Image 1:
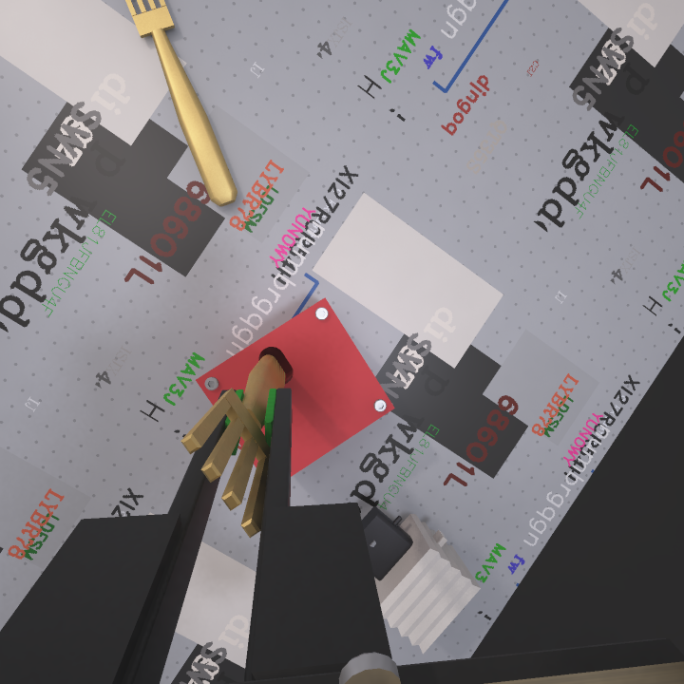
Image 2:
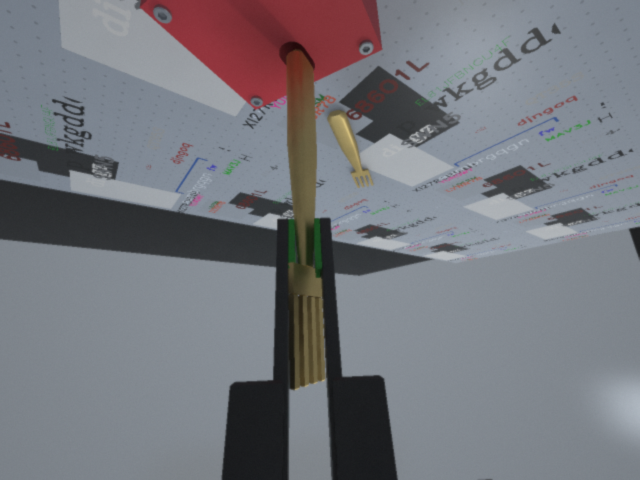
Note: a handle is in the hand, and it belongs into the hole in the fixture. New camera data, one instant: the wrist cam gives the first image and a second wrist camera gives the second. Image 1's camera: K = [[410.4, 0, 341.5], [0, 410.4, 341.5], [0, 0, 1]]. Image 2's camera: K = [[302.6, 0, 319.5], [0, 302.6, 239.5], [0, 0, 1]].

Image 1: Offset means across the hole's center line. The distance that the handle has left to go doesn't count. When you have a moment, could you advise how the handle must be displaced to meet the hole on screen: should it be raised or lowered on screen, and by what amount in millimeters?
Raised, 1.3 mm

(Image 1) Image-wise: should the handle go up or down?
Up

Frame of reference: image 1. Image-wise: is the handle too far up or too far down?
Too far down

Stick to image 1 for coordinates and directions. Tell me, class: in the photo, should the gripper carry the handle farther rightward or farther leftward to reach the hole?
It should carry it farther rightward.

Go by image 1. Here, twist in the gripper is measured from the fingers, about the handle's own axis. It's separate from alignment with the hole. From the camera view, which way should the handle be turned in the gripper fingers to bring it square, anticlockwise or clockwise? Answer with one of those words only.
clockwise
